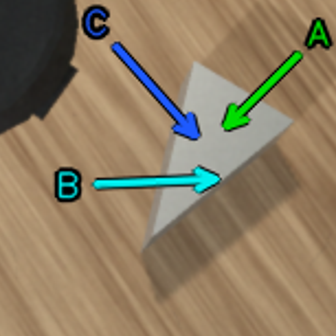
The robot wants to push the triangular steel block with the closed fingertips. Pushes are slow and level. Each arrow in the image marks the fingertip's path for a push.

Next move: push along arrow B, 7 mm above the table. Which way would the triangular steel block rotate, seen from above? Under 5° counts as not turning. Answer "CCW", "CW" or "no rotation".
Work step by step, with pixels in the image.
The push goes from (96, 184) to (215, 179).
In the image, it goes mostly right.
The center of mass is at (206, 149). Projected to the push's height, it's at (203, 154).
The push's line passes below the center of mass.
Pushing right, below the center of mass, turns it counterclockwise.
Answer: CCW
